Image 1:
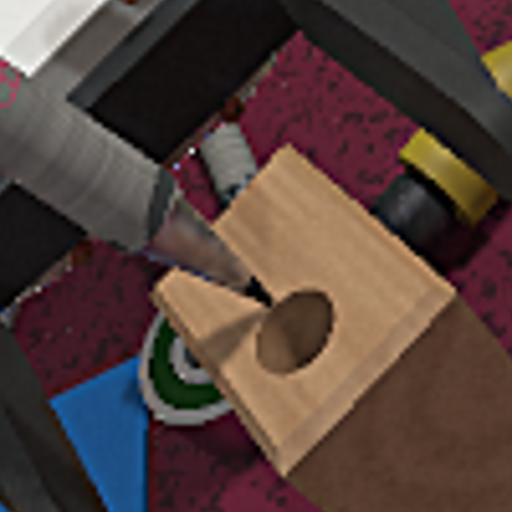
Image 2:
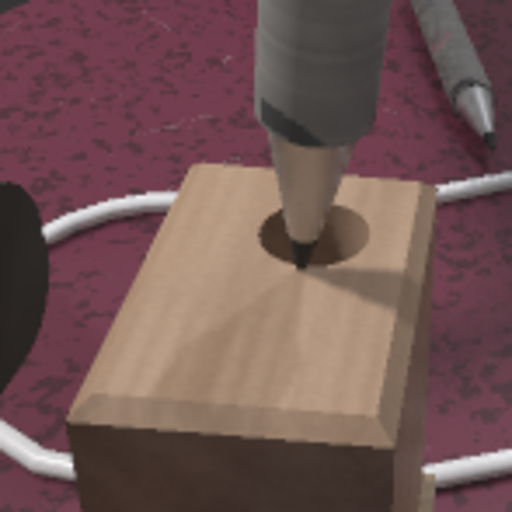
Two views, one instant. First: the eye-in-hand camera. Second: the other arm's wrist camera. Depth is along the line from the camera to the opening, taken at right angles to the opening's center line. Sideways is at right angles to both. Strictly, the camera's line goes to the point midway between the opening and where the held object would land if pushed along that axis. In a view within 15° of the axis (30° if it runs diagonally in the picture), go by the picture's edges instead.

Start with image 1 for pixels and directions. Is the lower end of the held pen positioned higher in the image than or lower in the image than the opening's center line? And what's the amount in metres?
higher, 0.0007 m

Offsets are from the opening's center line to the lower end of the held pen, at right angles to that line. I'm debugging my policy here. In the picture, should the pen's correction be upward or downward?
Downward

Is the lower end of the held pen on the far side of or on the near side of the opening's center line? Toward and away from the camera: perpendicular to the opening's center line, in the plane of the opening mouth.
far side

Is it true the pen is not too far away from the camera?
No

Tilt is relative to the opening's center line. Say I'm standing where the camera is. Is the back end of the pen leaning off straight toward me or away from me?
Away

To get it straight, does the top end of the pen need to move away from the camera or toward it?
Toward
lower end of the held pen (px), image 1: (271, 302)
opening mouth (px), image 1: (294, 331)
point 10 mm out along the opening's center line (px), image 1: (246, 287)
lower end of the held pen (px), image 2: (301, 266)
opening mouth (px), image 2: (314, 233)
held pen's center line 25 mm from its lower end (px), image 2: (319, 67)
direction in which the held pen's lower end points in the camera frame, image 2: [-0.20, 0.71, 0.68]
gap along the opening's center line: 0.0003 m
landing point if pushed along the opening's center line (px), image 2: (301, 268)
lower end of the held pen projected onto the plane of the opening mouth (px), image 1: (272, 304)

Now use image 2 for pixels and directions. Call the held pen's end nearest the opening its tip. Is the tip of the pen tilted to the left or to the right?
The tip is tilted to the left.

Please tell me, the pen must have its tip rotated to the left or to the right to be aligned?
To the right.
